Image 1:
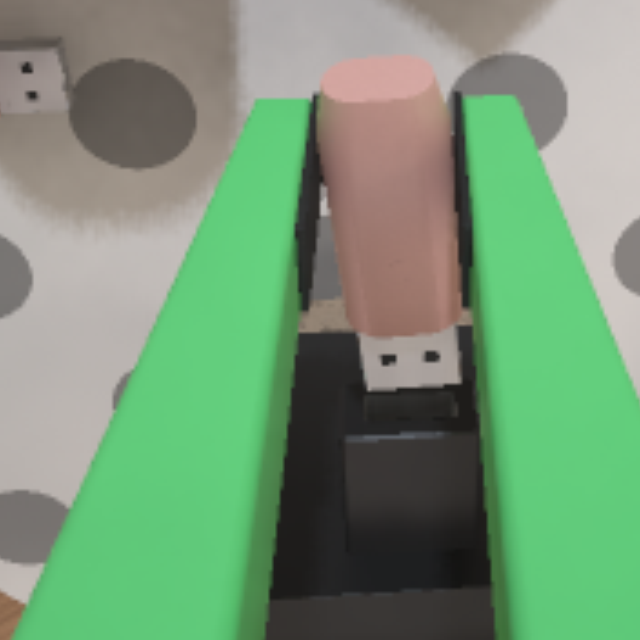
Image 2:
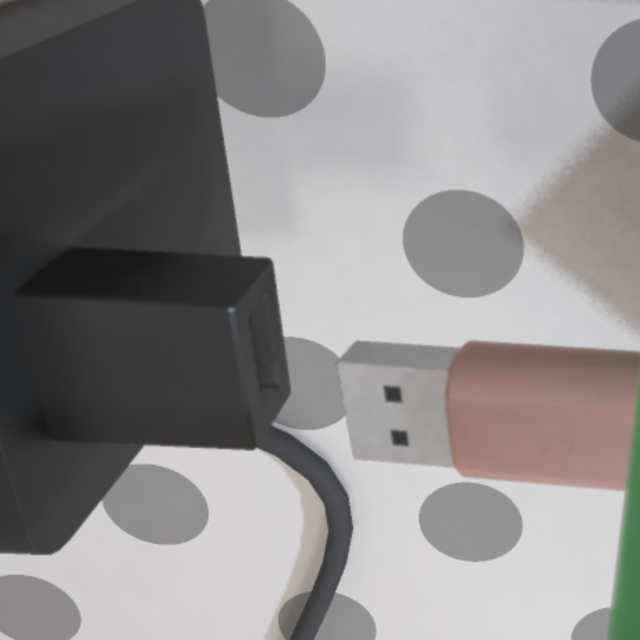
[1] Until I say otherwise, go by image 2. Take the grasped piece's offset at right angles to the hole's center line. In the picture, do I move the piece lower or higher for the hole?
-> Move it higher in the picture.
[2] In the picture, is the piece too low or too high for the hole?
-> It's too low in the picture.
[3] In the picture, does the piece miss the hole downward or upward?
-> It misses downward in the picture.
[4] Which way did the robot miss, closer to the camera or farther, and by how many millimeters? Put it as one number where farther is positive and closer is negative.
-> -5.6 mm
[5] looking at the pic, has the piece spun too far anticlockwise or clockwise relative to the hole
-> clockwise
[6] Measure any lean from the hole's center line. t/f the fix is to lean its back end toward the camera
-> false
